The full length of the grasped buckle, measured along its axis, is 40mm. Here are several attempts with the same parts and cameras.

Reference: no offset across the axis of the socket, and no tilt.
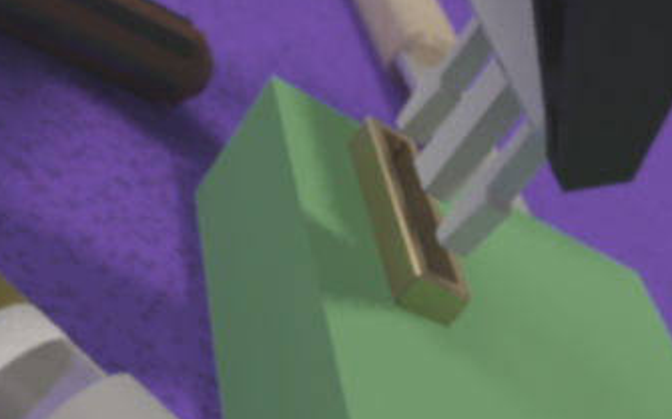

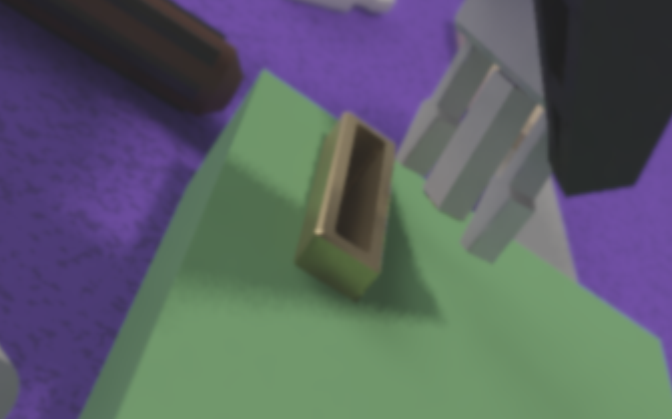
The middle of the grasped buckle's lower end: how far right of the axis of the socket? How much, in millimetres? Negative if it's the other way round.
9.1

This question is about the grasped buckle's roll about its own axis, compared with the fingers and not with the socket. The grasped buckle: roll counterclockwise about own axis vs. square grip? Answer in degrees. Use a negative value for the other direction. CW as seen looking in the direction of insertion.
0.1

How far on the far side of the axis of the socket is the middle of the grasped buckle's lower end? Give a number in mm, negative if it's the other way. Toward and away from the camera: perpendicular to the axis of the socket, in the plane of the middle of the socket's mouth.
2.2

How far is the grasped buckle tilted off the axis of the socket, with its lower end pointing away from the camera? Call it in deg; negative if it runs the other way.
-9.9

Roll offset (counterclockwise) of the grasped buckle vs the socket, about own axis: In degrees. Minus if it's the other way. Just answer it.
16.4

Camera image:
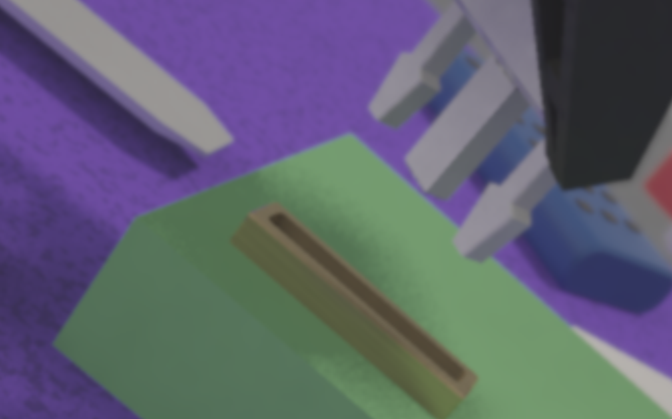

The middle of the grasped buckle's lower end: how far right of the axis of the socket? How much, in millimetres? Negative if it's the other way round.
-3.5

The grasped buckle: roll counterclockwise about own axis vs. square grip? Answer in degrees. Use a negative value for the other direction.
17.0

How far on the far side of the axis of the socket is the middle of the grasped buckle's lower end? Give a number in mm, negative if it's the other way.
3.2

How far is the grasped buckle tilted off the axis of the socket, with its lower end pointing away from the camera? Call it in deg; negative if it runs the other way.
0.2

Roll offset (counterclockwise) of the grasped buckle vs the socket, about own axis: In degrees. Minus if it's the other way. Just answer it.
-36.5

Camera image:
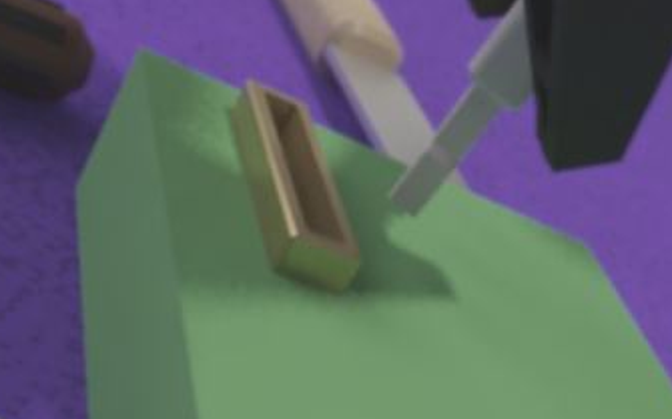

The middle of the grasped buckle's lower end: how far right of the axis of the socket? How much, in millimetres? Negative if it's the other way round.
12.9

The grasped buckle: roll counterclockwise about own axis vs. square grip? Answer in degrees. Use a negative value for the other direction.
-28.4

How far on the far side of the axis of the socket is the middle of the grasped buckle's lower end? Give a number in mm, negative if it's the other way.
16.0

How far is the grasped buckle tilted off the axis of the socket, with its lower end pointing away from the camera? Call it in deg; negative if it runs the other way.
1.9

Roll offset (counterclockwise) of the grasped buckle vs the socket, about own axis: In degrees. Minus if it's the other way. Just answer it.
-28.4

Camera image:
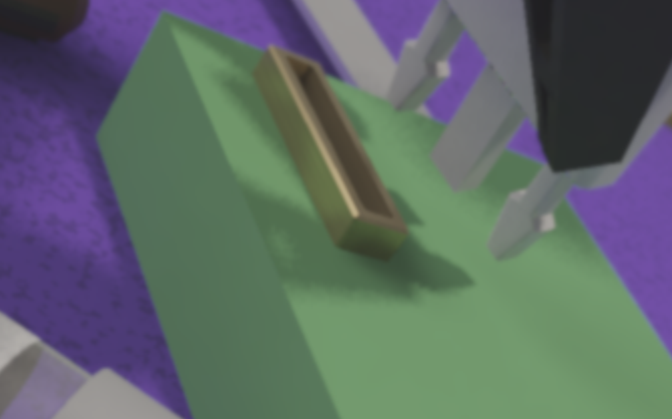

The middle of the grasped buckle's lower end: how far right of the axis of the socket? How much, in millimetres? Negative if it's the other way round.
14.5

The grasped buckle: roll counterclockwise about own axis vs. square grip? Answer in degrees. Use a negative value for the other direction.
28.2

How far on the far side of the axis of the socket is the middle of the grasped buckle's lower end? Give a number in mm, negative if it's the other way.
3.4

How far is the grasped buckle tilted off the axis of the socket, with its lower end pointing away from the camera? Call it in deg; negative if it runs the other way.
17.7

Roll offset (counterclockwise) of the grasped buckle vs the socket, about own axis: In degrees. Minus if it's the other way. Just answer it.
17.8

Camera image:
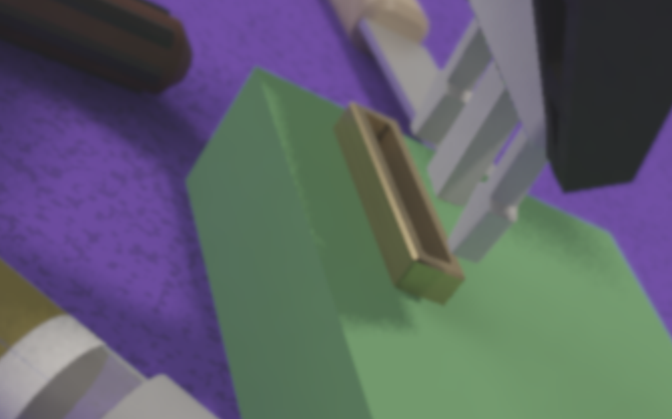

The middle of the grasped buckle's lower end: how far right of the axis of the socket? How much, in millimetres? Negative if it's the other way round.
4.2

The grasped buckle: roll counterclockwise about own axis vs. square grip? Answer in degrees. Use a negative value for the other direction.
-0.1

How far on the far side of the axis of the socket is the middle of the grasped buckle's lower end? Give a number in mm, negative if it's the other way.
-5.9

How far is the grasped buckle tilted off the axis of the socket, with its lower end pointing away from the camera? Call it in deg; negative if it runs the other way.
4.6

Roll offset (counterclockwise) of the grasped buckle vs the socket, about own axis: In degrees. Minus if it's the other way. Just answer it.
-4.7

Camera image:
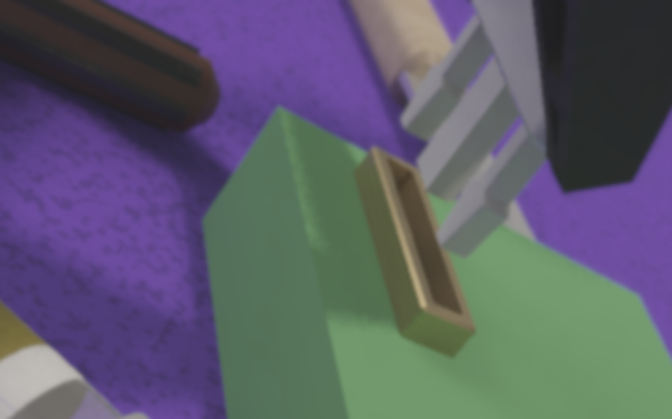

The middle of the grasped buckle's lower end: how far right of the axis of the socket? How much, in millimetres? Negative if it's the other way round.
-2.7

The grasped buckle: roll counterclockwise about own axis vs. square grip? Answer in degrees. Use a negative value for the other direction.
0.0

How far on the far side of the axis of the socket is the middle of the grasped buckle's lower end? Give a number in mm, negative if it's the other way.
0.6

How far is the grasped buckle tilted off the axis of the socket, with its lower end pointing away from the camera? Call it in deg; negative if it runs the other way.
2.7

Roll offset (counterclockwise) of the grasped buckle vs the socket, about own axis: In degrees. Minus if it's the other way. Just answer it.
0.0

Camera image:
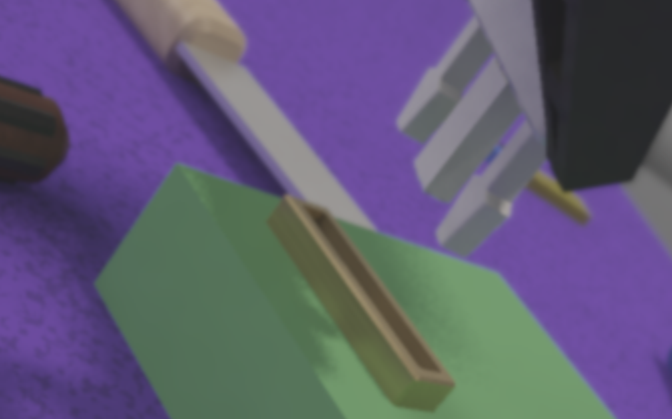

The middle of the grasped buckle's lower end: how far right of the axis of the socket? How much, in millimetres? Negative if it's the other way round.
-1.9

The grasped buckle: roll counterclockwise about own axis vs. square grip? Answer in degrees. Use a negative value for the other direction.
0.0

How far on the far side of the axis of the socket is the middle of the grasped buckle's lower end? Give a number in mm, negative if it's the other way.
1.7

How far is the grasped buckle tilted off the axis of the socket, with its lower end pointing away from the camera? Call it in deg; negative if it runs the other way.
6.1

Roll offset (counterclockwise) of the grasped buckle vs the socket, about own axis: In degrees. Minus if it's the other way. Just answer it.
-20.1
